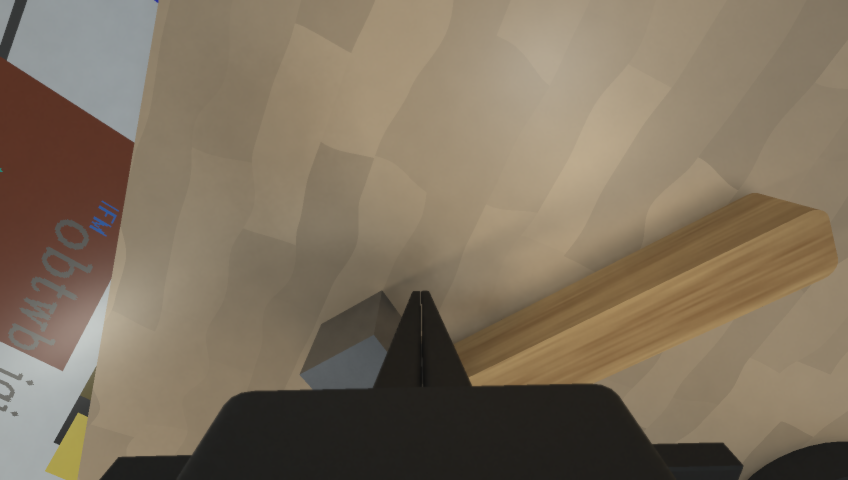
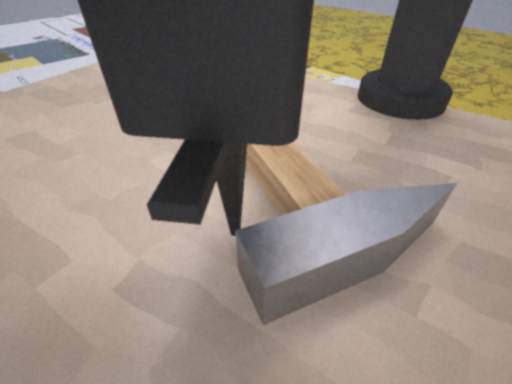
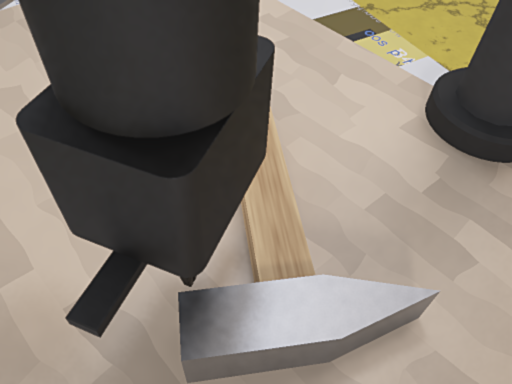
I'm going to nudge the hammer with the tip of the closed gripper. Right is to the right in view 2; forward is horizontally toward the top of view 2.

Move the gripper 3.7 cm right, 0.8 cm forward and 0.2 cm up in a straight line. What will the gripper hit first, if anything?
The hammer
